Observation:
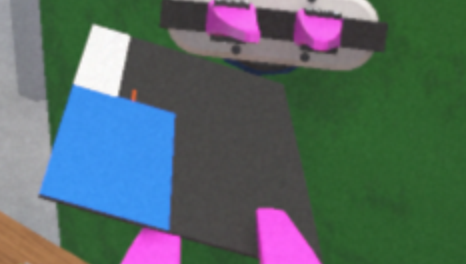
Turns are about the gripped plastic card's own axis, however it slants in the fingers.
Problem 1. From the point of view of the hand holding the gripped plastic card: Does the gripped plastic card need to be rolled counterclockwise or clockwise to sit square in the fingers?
counterclockwise
